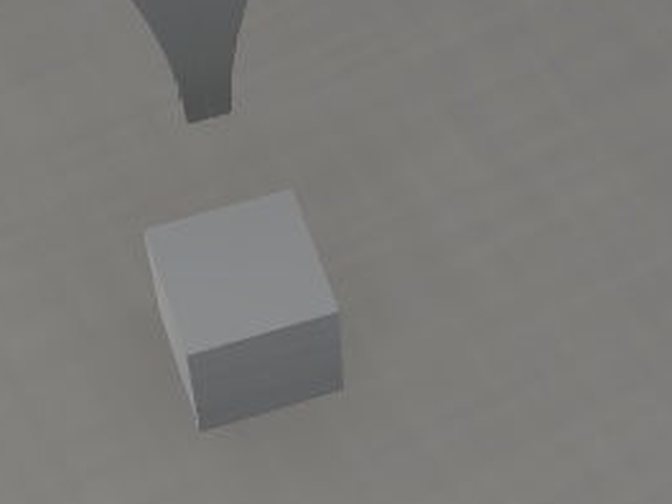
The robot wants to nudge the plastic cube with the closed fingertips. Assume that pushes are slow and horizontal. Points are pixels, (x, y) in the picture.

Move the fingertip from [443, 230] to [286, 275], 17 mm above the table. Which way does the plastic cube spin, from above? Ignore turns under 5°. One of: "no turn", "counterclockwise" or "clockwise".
no turn
